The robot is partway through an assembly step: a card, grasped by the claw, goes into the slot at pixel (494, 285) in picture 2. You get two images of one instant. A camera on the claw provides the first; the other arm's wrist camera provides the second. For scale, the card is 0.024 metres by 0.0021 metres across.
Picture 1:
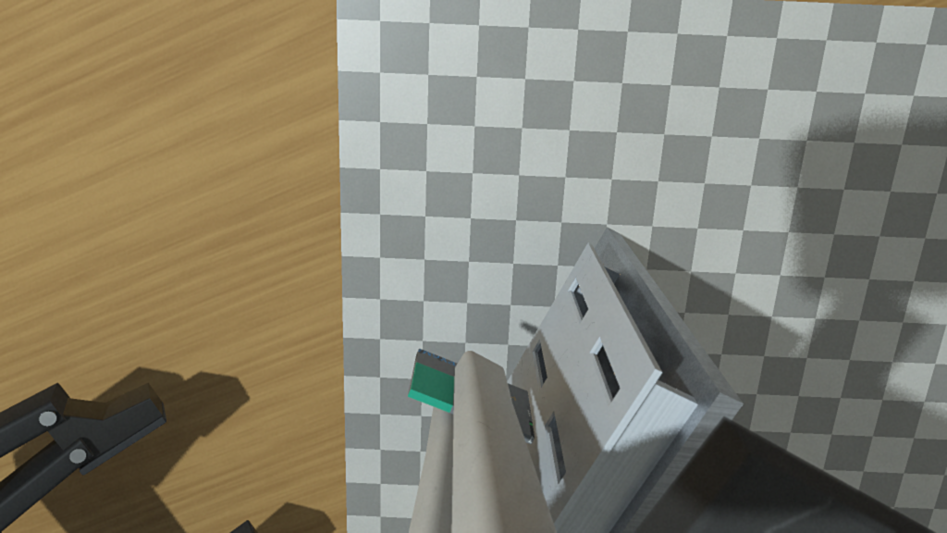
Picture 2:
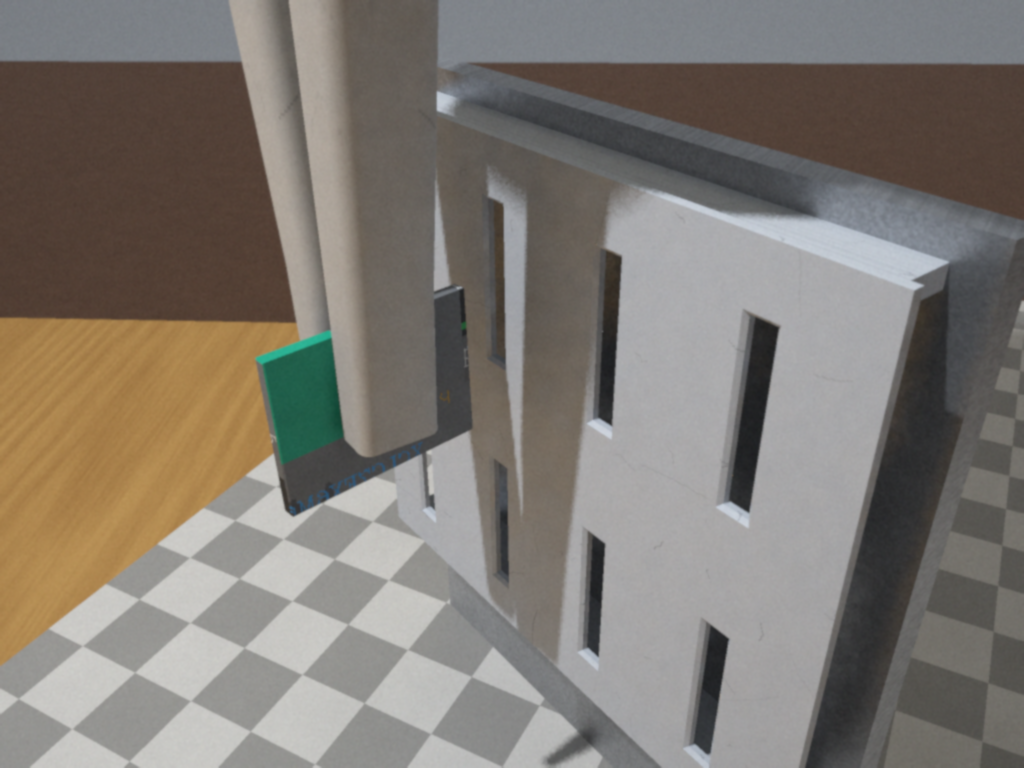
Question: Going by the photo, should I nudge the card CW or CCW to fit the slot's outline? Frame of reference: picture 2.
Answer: Nudge it 2° CW.
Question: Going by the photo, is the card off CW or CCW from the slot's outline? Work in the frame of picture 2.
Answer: It's off 2° CCW.
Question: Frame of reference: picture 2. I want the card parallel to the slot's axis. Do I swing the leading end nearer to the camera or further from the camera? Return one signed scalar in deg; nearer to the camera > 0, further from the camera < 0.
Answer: 3
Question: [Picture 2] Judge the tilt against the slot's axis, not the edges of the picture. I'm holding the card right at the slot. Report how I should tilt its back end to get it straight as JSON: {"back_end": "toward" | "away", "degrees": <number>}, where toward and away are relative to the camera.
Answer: {"back_end": "away", "degrees": 3}
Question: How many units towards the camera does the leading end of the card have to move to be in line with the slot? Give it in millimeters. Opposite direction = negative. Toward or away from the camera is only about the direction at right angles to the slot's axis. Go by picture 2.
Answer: 5.3
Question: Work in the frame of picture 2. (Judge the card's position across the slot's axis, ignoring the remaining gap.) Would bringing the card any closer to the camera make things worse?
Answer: No
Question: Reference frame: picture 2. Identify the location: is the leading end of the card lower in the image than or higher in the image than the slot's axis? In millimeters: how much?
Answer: 8.8 mm lower
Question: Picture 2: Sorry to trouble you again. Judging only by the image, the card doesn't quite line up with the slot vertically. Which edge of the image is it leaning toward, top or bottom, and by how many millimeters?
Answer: Bottom, 8.8 mm
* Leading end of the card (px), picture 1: (529, 416)
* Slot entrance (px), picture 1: (554, 447)
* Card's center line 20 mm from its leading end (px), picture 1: (457, 388)
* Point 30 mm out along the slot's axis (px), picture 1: (443, 396)
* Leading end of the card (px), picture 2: (465, 358)
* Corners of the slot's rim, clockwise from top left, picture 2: (484, 198), (501, 205), (503, 366), (488, 356)
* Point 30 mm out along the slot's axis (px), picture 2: (310, 346)
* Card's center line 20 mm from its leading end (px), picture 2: (352, 407)
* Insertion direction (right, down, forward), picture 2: [0.79, -0.32, 0.52]
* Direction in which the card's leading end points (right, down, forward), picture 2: [0.75, -0.35, 0.56]
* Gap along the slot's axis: 5.9 mm
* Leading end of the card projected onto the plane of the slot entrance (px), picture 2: (496, 346)
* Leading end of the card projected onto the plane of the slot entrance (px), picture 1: (550, 425)
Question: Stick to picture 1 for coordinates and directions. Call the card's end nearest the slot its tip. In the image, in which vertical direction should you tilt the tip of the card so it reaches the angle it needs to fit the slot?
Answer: Down
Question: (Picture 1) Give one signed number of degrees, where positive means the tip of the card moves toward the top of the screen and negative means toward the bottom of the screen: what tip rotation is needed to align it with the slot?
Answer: -3
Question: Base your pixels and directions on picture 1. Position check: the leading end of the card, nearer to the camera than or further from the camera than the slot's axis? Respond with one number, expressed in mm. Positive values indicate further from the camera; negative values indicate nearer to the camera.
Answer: 9.2
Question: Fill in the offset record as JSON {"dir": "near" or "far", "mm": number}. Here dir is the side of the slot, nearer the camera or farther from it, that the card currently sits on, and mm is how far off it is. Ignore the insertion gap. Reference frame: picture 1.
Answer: {"dir": "far", "mm": 9.2}
